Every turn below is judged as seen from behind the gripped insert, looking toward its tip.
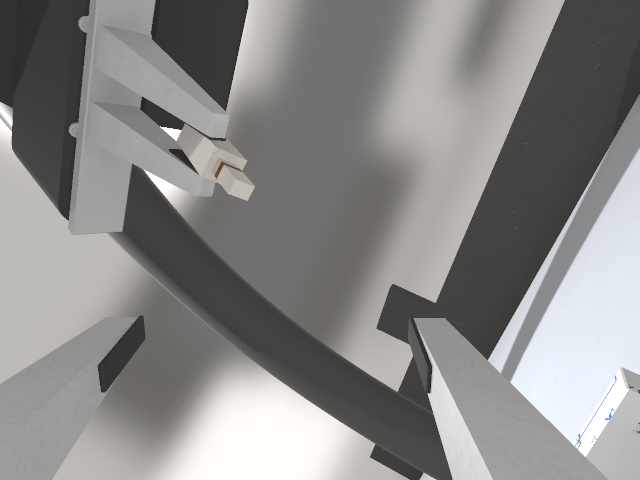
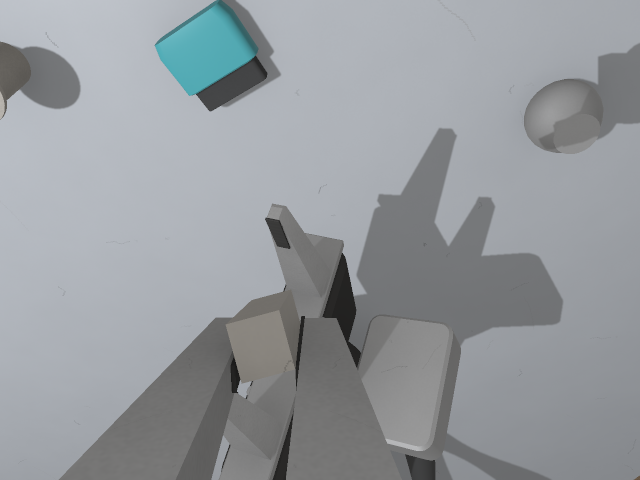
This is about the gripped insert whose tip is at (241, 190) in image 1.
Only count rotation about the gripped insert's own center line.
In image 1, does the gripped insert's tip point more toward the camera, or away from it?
Toward
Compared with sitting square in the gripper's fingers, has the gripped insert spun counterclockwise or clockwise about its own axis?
Counterclockwise
